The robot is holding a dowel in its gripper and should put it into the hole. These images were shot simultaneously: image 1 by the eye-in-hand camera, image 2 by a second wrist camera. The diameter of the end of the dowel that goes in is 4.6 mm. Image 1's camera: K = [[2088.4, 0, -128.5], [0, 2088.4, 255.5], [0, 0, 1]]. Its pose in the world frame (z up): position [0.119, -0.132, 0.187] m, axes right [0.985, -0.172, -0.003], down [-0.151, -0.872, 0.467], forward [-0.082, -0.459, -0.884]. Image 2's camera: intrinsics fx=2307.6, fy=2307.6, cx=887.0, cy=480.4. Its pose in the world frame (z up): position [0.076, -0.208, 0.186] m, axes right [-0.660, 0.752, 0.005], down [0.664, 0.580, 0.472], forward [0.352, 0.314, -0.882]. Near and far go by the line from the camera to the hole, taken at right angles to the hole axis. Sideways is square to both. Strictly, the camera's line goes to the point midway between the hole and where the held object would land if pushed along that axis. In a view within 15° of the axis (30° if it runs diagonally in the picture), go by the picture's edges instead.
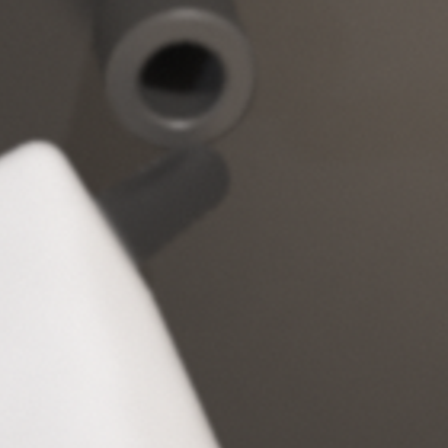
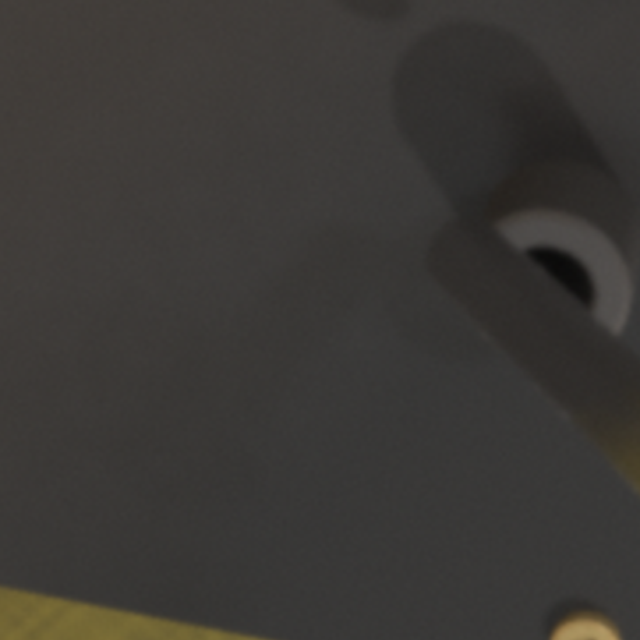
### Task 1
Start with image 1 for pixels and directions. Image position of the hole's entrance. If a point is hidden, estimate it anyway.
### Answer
(182, 83)

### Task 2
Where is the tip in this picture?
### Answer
(195, 177)

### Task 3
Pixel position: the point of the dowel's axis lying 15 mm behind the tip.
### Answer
(130, 222)

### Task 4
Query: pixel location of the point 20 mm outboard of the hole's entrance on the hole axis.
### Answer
(228, 226)

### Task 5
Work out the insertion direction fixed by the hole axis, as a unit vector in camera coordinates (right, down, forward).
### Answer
[0.00, -0.47, 0.88]

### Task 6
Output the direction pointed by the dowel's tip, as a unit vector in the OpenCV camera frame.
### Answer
[0.39, -0.21, 0.90]

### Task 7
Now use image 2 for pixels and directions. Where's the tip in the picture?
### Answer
(464, 255)

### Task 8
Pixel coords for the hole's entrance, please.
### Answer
(545, 292)

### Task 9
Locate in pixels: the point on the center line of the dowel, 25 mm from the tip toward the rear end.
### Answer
(626, 409)

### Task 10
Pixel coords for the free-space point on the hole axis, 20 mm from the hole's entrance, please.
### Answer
(494, 452)

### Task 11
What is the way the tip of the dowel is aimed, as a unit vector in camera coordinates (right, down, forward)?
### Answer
[-0.45, -0.37, 0.81]

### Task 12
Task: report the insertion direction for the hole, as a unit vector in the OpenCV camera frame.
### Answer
[0.00, -0.47, 0.88]

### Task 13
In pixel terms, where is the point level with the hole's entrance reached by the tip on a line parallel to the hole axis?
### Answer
(472, 235)

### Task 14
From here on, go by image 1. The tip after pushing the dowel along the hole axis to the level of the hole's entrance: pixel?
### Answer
(189, 157)

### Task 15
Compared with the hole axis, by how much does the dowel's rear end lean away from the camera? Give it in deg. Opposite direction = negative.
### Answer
-22

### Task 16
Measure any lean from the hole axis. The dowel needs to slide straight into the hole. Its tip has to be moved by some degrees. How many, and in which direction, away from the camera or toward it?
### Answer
22 degrees, toward the camera.

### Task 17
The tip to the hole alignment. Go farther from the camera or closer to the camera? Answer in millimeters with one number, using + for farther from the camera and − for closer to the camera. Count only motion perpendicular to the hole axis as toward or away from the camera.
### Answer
-5.1

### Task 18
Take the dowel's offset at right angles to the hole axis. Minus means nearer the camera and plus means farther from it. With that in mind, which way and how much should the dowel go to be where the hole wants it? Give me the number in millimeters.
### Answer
-5.1 mm

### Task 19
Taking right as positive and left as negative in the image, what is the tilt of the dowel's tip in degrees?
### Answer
16°

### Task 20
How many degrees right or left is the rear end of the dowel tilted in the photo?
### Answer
16° left.

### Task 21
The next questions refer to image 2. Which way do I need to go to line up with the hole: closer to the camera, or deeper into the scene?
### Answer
Deeper into the scene.

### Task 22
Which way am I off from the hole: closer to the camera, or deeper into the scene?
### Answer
Closer to the camera.

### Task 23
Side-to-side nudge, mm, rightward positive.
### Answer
4.9 mm

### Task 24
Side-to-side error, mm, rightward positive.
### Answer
-4.9 mm
